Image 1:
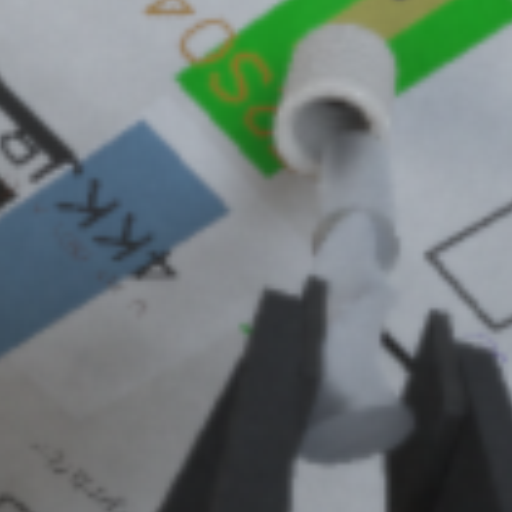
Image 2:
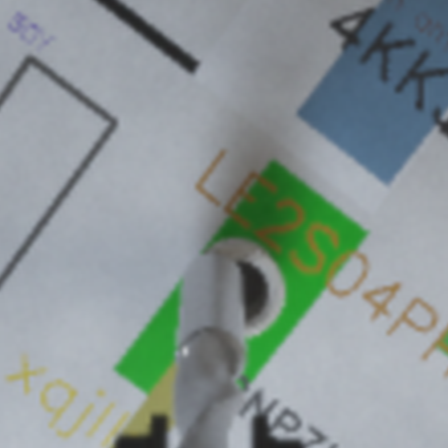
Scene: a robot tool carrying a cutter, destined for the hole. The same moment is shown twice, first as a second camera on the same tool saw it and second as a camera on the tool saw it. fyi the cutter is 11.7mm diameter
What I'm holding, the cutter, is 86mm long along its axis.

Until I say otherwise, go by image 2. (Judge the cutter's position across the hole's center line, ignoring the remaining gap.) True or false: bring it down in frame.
True
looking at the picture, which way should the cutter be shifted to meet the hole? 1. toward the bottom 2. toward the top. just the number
1
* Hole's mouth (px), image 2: [237, 292]
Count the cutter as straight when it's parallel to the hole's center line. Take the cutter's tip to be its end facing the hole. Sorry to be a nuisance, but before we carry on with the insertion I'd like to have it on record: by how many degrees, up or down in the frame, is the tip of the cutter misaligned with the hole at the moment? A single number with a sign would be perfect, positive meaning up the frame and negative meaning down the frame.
+15°
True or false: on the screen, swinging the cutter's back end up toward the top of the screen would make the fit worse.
False
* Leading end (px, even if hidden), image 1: [355, 163]
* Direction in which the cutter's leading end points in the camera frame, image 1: [0.00, -0.22, 0.98]
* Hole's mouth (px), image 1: [331, 136]
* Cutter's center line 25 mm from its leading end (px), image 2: [211, 328]
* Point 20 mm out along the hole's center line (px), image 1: [319, 204]
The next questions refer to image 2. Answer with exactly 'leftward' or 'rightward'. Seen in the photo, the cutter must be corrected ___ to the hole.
rightward
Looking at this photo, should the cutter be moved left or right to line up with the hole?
It should be moved right.
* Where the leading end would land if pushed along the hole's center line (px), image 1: [356, 159]
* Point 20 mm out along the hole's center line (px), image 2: [239, 304]
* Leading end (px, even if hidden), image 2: [212, 278]
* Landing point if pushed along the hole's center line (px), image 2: [212, 277]
